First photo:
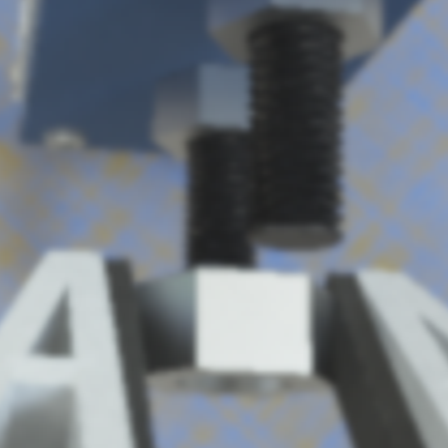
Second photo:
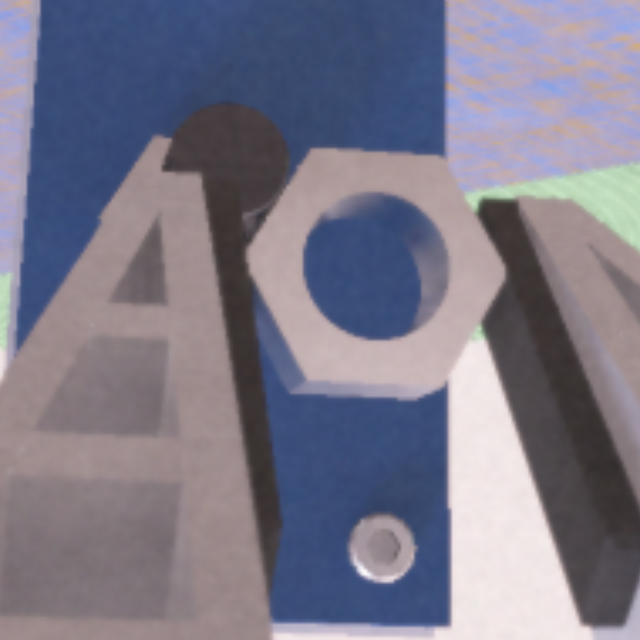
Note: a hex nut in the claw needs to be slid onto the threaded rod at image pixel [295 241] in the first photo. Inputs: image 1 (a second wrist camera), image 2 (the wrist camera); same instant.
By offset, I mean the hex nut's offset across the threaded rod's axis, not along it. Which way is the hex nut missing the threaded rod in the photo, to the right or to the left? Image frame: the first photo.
It's missing it to the left.
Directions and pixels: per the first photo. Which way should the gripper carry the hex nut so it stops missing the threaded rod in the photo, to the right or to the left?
It should carry it to the right.
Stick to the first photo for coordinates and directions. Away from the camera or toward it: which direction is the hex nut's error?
Toward the camera.
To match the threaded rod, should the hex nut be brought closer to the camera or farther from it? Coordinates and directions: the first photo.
Farther
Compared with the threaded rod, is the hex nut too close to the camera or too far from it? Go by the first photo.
Too close
